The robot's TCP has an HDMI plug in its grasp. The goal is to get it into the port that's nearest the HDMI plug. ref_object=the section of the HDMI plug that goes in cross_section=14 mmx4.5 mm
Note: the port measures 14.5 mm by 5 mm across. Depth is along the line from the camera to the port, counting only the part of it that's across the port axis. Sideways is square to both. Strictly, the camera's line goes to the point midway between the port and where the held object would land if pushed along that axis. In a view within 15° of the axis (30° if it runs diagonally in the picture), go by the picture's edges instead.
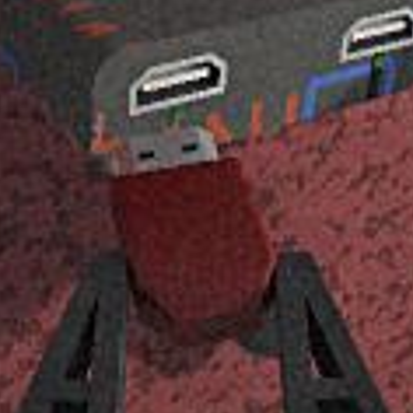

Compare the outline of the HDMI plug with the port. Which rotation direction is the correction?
Clockwise
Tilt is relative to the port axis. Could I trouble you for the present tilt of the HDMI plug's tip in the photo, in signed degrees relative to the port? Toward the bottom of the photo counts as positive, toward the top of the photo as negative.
-22°
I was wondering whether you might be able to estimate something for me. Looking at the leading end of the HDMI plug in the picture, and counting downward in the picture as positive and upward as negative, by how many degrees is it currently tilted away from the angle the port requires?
-22°
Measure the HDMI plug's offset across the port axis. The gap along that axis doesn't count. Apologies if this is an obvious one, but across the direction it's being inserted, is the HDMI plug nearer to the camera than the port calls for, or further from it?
nearer
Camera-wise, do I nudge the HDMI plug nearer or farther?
farther
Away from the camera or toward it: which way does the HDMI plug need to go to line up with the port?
away
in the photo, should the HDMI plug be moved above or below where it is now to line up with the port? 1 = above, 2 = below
1
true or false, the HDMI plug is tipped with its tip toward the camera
false
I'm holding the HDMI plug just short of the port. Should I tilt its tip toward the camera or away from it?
Toward the camera.
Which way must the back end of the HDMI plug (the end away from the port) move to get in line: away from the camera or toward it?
Away from the camera
